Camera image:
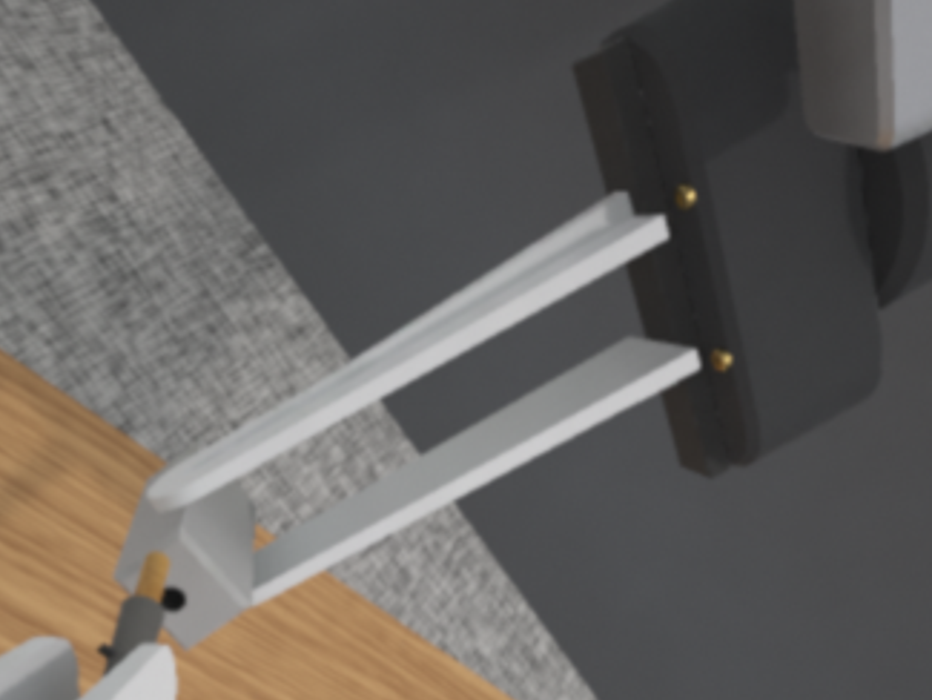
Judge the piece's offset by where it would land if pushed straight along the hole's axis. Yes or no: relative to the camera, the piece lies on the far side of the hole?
No

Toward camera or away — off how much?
9.9 mm toward the camera.

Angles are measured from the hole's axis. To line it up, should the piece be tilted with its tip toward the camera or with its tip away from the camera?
Tilt it 17° with its tip away from the camera.

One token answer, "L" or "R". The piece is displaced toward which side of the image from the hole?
L
